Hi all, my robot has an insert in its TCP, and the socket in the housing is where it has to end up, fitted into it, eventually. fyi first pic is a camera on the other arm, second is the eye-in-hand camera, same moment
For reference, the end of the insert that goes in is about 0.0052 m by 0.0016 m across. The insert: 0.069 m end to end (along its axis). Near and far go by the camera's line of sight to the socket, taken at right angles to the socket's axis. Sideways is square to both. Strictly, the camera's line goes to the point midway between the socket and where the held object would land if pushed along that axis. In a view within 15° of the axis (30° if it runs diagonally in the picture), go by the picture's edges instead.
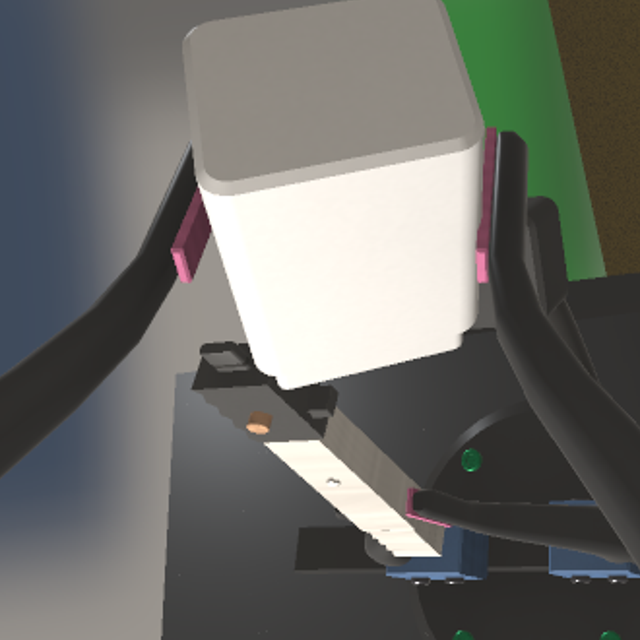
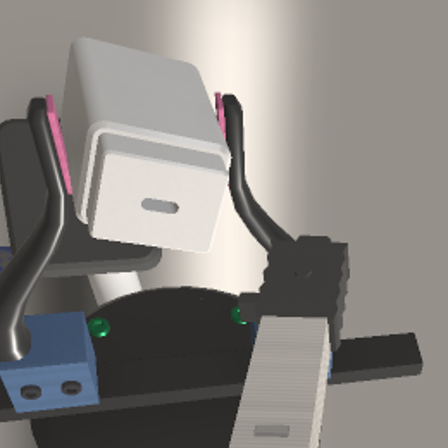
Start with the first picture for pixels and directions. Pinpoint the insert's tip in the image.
[216, 347]
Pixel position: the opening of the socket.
[360, 305]
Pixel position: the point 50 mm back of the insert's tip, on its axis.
[377, 496]
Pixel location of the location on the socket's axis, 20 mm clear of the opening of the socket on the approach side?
[371, 386]
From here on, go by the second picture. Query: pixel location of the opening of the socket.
[160, 206]
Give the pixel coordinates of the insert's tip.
[314, 239]
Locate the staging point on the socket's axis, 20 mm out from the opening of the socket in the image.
[180, 280]
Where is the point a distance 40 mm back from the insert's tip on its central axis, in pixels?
[278, 435]
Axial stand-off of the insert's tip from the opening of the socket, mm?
20.5 mm
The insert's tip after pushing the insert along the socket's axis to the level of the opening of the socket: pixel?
[282, 169]
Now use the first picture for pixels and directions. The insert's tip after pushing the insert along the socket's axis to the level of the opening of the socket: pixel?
[184, 260]
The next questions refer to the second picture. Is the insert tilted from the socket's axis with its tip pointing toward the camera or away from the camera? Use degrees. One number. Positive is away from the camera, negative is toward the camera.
+3
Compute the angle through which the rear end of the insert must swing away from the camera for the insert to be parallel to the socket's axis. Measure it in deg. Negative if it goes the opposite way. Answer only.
+3
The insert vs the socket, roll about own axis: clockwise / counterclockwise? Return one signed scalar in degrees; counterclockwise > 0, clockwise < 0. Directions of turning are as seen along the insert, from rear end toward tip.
+22
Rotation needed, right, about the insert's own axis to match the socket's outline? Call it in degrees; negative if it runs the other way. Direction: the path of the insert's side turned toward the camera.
+22
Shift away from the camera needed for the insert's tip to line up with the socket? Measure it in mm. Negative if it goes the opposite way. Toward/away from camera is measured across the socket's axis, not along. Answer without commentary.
+0.2
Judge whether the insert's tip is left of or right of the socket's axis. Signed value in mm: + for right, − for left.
+20.5
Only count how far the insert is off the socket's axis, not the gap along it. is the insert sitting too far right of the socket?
yes
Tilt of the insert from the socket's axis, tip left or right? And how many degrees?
Right, 20°
